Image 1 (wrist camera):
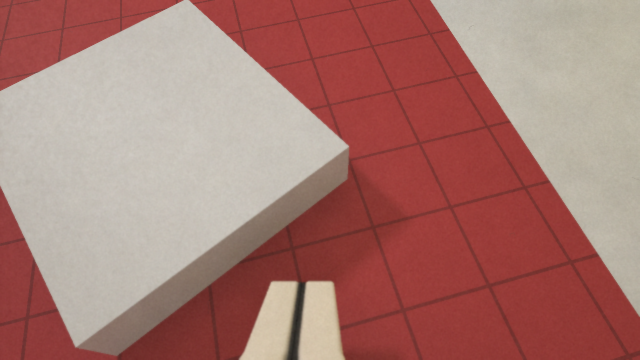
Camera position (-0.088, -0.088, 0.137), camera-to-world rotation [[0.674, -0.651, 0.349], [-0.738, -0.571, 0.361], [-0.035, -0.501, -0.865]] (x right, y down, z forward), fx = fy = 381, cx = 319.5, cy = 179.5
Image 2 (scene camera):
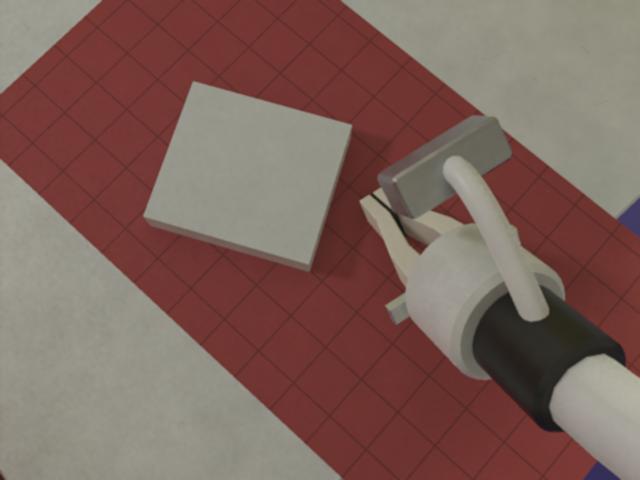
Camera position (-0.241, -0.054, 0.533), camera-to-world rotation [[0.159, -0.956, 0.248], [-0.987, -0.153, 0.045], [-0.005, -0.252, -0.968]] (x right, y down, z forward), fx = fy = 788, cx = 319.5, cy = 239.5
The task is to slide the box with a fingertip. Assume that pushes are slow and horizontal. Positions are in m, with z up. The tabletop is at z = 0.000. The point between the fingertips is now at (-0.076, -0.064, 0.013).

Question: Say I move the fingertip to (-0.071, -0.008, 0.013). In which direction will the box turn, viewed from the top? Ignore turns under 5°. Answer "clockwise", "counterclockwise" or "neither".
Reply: neither
